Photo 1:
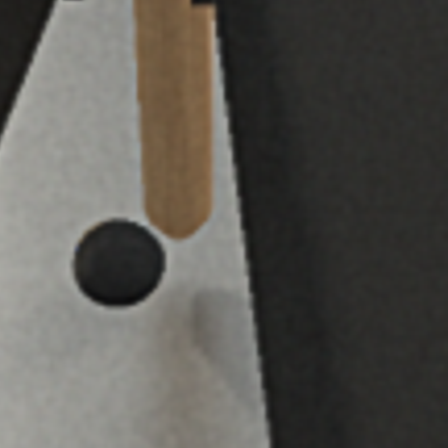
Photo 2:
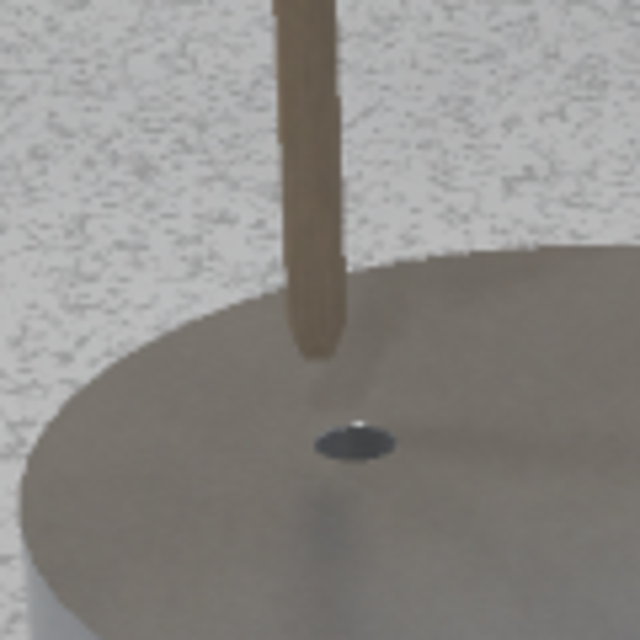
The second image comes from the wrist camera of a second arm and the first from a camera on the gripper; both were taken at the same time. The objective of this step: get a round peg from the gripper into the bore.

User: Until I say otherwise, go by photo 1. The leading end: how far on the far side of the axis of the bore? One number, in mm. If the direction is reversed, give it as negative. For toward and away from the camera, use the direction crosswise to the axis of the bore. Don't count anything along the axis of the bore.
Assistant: -0.5

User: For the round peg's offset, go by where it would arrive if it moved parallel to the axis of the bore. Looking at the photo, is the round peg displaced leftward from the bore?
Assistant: No

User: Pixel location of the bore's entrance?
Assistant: (118, 262)

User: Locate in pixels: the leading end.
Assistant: (179, 221)

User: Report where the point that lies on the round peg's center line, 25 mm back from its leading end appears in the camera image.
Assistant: (174, 35)

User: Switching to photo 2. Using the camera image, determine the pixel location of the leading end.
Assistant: (318, 353)

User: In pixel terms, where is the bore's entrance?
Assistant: (355, 442)

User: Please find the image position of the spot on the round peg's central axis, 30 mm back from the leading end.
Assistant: (304, 5)

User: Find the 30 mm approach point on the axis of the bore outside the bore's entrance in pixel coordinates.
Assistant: (344, 96)

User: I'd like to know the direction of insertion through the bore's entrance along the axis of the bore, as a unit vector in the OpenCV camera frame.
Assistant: [0.02, 0.93, 0.38]

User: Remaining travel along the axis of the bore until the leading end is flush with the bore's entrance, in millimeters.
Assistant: 6.5 mm

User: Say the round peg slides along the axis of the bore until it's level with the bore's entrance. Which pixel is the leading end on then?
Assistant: (320, 425)

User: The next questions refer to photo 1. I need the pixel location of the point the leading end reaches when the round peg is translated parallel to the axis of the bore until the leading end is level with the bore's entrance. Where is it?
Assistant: (180, 264)
